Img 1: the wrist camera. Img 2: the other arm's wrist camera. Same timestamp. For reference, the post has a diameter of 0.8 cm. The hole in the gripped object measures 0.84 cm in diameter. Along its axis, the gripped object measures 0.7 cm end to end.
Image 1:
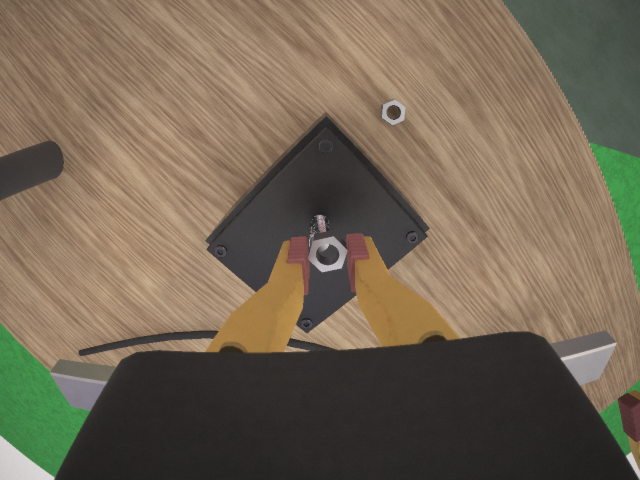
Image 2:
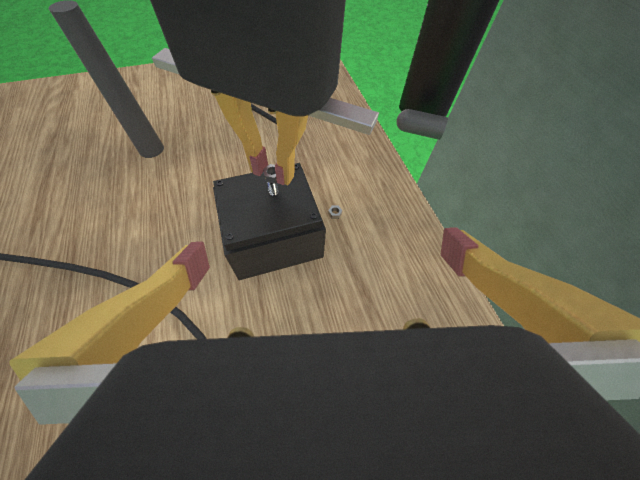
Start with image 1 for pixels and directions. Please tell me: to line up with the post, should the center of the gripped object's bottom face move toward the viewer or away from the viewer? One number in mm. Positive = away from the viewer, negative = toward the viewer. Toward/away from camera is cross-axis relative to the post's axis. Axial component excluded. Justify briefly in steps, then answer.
Image 1: leading end at (327, 247), post at (319, 243)
Image 2: leading end at (273, 177), post at (270, 174)
Let g be the gap along the axis, d the offset away from image 1's camera, and s the offset to the right in image 1
s ≈ 3.3 mm
In image 1 it looks 1.4 mm out along the axis: 0.4 g + 0.91 d - 0.03 s = 1.4
In image 2 it looks -2.1 mm out along the axis: 0.69 g - 0.56 d - 0.46 s = -2.1
Solving: g = 0.4 mm, d = 1.5 mm
=> -1.5

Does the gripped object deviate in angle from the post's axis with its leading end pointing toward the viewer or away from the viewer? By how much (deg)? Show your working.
If it were straight, the gripped object would be seen about 25° from end-on
It's seen about 24° from end-on
Its tail end leans 25 - 24 = 1° toward the viewer, so its leading end points away from the viewer
=> 1 deg away

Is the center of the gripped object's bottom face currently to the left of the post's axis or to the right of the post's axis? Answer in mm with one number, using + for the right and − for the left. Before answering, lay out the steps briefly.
Leading end at (327, 247), post at (319, 243)
Gap along the axis ≈ 0.4 mm
Pushed straight on, it lands at (327, 246)
Its miss has a component of 8.9 px to the right
Scale that way ≈ 2.67 px/mm
Offset = 8.9 / 2.67 = 3.3 mm
=> +3.3
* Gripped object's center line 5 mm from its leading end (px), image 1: (327, 252)
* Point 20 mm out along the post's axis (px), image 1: (318, 268)
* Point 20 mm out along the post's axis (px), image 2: (267, 155)
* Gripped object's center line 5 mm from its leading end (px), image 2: (272, 172)
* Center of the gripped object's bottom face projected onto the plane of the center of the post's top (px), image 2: (273, 177)

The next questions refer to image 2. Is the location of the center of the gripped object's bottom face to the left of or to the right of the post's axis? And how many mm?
1.7 mm right

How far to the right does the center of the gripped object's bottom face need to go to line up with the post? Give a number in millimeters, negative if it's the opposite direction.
-1.7
